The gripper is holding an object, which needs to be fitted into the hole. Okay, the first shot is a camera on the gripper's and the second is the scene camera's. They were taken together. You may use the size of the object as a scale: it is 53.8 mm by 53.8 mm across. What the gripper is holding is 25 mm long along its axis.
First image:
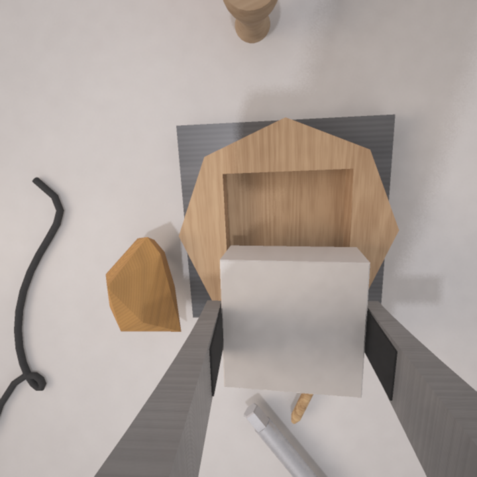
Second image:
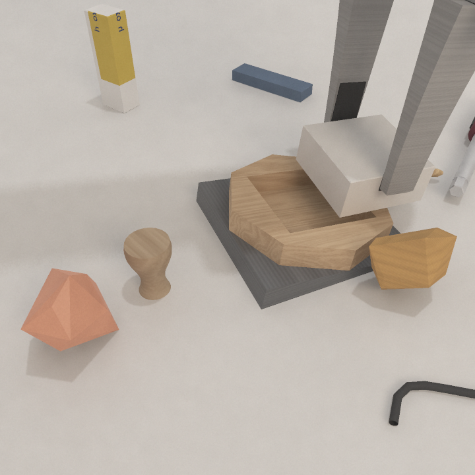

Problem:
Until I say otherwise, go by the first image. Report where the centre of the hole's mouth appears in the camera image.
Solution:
(287, 234)
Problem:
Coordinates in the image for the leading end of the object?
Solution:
(291, 304)
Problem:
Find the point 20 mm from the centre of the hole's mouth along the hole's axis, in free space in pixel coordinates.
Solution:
(291, 247)
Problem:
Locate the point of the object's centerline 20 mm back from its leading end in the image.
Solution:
(291, 324)
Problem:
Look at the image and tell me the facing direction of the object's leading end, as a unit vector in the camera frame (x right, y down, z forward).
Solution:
[0.15, -0.20, 0.97]
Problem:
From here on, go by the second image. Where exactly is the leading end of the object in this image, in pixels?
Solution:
(356, 180)
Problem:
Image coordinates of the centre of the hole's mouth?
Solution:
(309, 196)
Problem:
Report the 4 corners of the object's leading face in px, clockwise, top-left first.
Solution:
(295, 160), (370, 147), (420, 201), (339, 218)
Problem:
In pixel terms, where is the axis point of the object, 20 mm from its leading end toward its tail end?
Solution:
(365, 152)
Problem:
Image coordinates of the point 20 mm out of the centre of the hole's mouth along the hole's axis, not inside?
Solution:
(317, 166)
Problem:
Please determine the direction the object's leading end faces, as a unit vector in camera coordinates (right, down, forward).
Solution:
[-0.10, 0.71, 0.70]
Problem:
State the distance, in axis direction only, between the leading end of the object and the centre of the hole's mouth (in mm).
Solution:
5.8 mm
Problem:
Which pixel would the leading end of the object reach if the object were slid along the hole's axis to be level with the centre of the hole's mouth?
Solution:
(353, 188)
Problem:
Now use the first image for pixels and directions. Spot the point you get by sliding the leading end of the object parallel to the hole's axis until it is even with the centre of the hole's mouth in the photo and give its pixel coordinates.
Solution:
(290, 298)
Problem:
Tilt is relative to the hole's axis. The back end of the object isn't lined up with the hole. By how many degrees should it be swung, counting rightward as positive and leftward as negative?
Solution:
+4°
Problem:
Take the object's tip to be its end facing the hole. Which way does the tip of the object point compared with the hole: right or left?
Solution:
Right
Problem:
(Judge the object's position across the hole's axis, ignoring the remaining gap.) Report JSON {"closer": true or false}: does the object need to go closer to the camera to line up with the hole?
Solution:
{"closer": true}
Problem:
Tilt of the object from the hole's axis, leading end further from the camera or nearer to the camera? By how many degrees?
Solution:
further, 4°
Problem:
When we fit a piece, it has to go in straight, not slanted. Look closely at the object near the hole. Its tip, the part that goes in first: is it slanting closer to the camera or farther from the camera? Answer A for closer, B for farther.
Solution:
B
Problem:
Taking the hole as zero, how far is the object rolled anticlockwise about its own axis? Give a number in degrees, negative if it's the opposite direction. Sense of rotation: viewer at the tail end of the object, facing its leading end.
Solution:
-1
